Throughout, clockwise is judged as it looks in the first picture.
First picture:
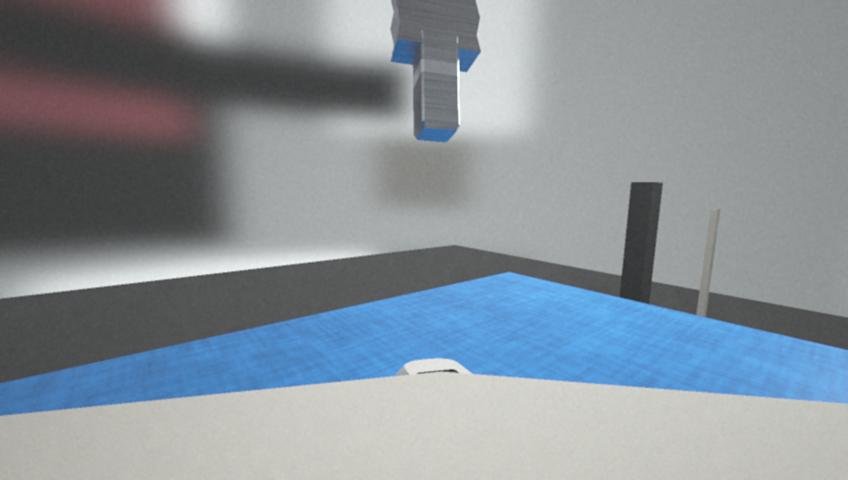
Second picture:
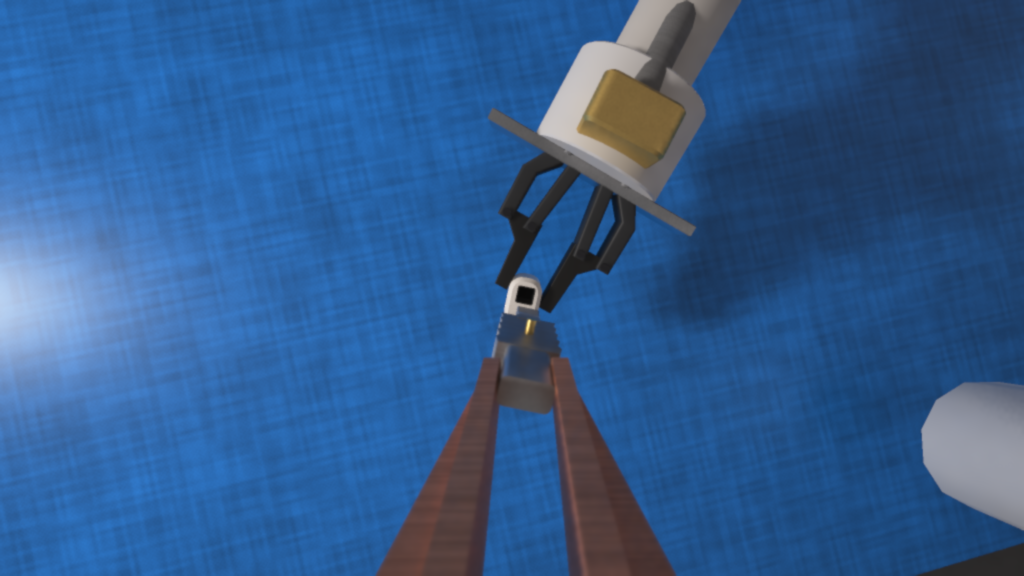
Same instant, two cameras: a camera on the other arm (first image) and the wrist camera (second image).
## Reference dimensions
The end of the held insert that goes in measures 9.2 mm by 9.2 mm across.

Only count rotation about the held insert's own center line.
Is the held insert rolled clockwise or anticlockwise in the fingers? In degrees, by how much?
Anticlockwise, 12°
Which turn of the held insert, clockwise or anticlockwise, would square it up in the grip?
Clockwise
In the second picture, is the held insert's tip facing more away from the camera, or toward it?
Away
